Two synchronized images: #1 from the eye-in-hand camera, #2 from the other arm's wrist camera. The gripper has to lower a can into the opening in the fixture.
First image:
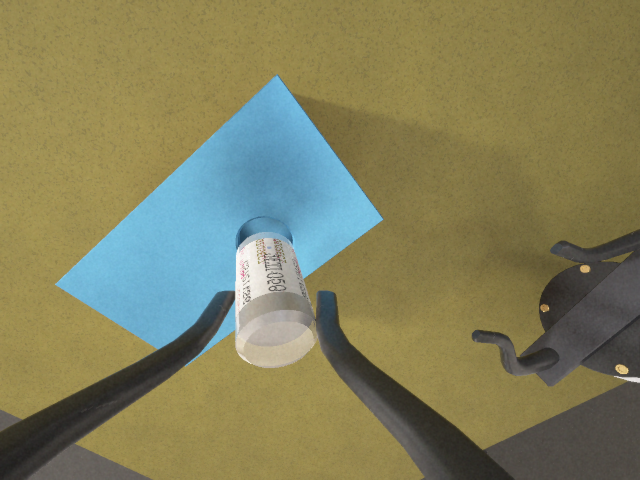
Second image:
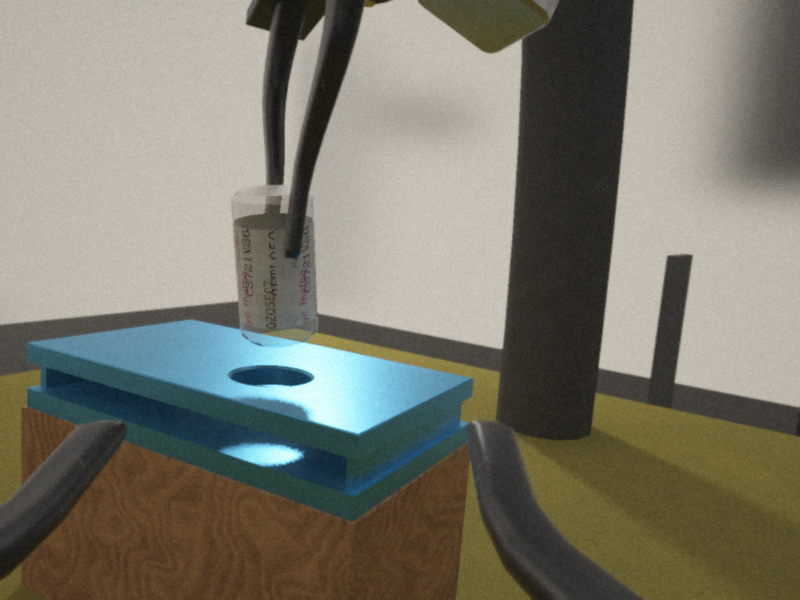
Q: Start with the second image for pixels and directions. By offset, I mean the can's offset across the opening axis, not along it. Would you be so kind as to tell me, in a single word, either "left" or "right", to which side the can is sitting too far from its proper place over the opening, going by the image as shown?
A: right
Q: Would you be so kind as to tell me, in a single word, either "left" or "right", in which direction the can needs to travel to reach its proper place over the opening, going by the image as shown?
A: left
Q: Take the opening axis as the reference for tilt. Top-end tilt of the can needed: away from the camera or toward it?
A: The top end needs tilting 10° away from the camera.
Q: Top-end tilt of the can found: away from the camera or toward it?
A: The top end is tilted 10° toward the camera.
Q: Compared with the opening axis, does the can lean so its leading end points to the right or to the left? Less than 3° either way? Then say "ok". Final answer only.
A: right
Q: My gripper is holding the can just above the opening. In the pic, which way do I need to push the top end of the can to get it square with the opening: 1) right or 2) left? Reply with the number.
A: 1
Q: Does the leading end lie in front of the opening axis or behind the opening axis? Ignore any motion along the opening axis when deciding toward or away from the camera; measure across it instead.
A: in front
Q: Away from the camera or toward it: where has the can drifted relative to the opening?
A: Toward it
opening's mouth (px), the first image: (265, 244)
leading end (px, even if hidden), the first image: (265, 253)
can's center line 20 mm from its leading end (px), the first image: (270, 286)
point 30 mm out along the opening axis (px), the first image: (258, 280)
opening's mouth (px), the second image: (271, 375)
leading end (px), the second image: (279, 335)
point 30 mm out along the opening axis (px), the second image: (277, 279)
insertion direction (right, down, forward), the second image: [-0.08, 0.99, 0.14]
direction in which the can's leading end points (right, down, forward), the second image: [-0.01, 0.95, 0.33]
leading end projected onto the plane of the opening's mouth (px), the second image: (277, 376)
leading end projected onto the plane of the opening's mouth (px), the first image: (268, 240)
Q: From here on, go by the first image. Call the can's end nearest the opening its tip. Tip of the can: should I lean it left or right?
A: Right.
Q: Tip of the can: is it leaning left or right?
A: Left.
